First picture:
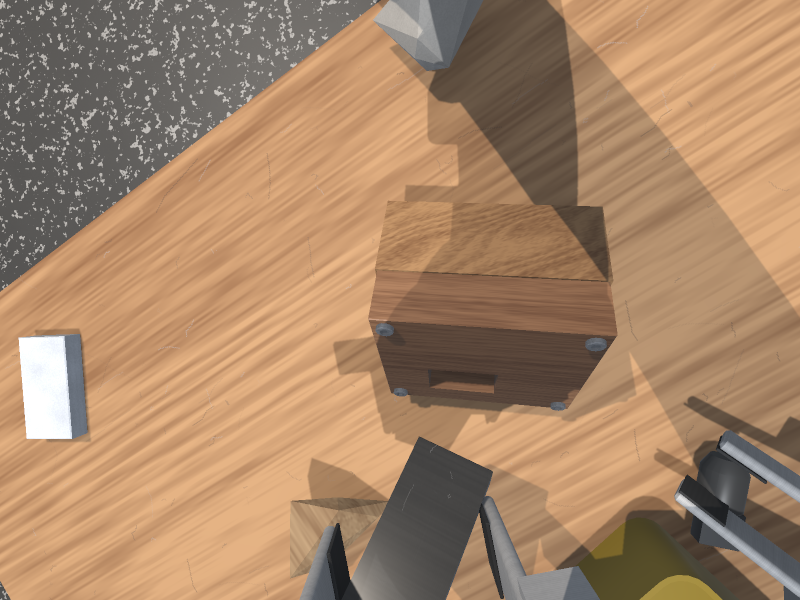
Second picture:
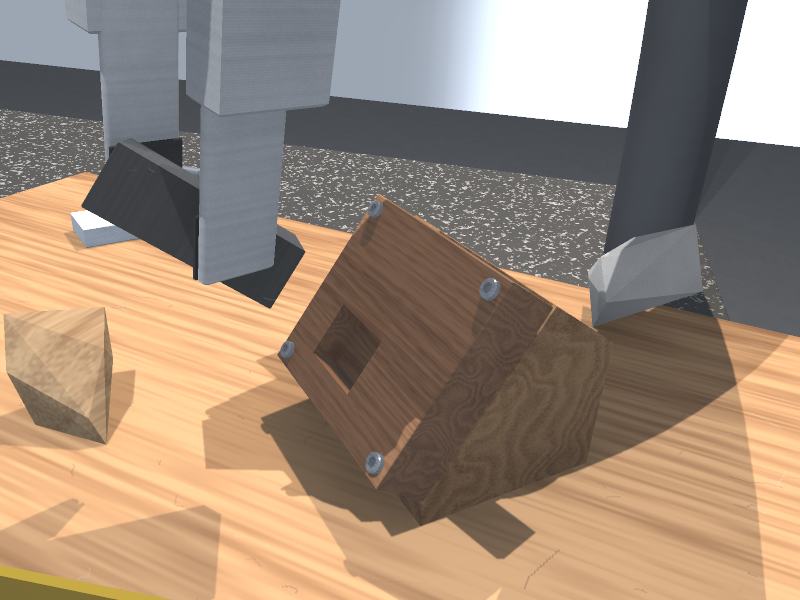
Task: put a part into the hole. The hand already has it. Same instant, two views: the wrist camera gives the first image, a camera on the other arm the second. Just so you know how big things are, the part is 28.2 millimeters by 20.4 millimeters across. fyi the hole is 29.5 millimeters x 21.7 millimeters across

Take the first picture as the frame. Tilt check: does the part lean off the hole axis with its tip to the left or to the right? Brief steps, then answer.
Tip at [455, 460]
30 mm back along its center line: [420, 542]
If it were straight, that would be at [449, 551]
The difference has a component of 29.9 px to the left
At about 2.98 px/mm, that's 29.9 / 2.98 = 10.0 mm
Its tail end leans asin(10.0 / 30) = 19° that way, so its tip points to the right
Answer: Right
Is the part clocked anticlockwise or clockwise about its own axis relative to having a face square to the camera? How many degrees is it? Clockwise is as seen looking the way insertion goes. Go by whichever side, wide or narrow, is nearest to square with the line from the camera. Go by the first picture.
Anticlockwise, 6°
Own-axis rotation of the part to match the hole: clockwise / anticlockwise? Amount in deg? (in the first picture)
Clockwise, 1°
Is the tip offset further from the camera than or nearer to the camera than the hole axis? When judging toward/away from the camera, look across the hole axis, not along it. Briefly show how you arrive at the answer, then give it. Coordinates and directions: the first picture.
The first picture: tip at [455, 460], hole at [462, 381]
The second picture: tip at [284, 270], hole at [345, 347]
Let g be the gap along the axis, d the offset away from the first picture's camera, and s the offset to the right in the first picture
s ≈ -0.8 mm
In the first picture it looks 28.8 mm out along the axis: 0.93 g + 0.37 d = 28.8
In the second picture it looks -15.0 mm across the axis (down is positive): 0.96 d + 0.27 s = -15.0
Solving: g = 37.1 mm, d = -15.4 mm
Answer: Nearer
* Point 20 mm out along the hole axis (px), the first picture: [459, 426]
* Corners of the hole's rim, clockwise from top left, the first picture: [427, 369], [498, 375], [493, 393], [429, 387]
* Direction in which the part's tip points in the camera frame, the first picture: [0.45, -0.78, 0.44]
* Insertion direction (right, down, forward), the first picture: [0.13, -0.85, 0.52]
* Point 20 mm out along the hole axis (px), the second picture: [301, 329]
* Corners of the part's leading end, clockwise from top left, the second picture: [296, 235], [306, 251], [270, 309], [264, 286]
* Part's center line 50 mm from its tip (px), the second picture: [136, 186]
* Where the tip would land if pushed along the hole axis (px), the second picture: [367, 310]
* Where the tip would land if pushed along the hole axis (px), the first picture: [461, 367]
